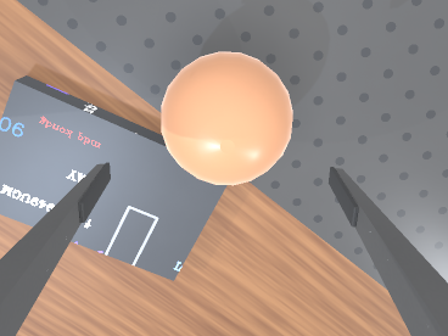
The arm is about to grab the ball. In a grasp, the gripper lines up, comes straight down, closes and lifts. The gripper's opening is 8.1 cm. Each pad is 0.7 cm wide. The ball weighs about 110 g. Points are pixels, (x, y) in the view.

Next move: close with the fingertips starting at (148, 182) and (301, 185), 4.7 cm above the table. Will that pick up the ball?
No.
